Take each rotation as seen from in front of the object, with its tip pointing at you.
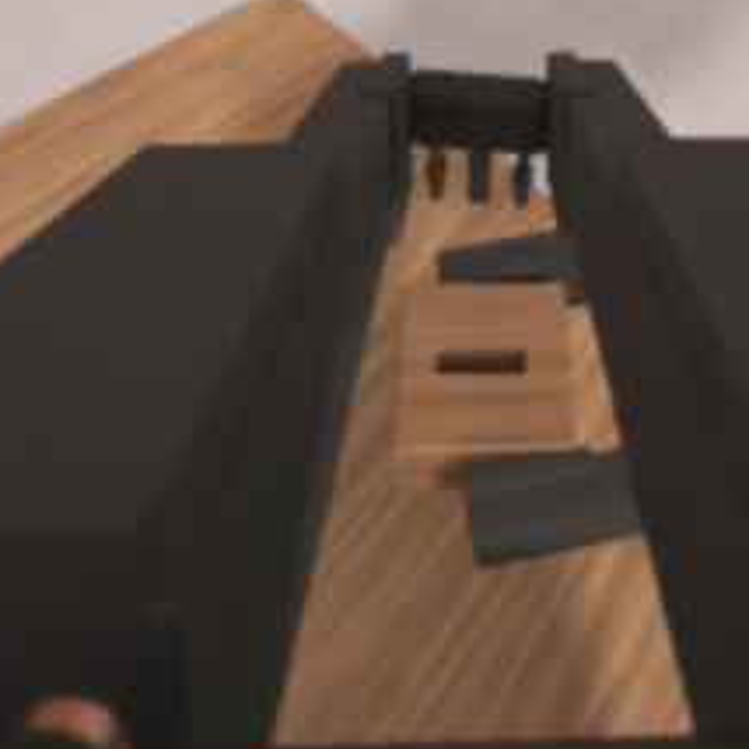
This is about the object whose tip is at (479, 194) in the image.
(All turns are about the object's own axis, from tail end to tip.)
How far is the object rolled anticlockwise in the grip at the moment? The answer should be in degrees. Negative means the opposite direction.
+7
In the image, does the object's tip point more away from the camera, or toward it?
Away
